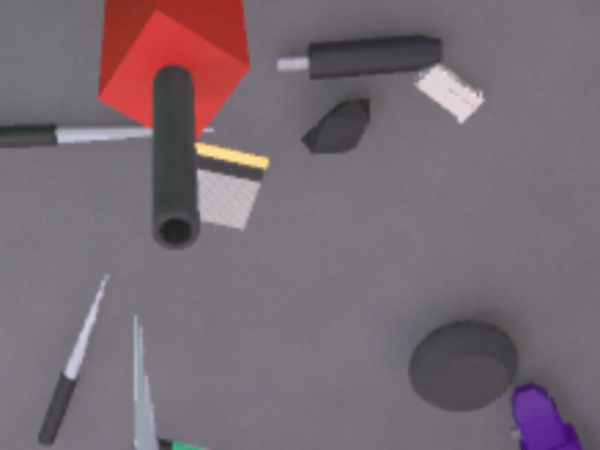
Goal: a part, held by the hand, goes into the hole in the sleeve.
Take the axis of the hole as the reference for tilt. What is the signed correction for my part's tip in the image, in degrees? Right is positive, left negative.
3.6°
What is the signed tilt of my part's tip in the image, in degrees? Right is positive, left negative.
-3.6°
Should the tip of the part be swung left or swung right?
It should be swung right.
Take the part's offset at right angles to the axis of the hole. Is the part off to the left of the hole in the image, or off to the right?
It's off to the left.
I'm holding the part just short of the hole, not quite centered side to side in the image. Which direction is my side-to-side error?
Leftward.
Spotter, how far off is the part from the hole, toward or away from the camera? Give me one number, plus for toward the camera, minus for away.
-16.9 mm
